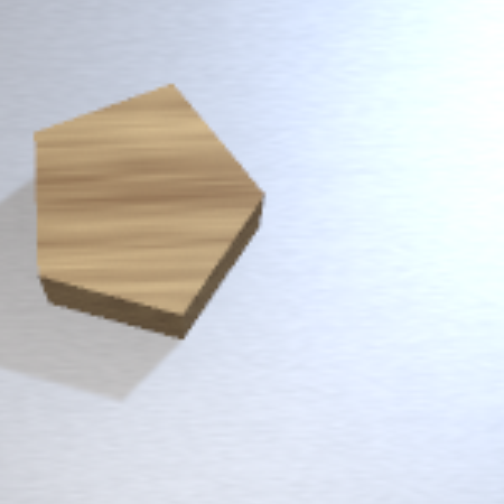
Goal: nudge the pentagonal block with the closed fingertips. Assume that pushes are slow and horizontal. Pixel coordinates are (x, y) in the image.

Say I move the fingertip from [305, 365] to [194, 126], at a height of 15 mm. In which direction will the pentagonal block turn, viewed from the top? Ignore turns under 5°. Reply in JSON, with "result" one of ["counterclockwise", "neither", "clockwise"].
{"result": "counterclockwise"}
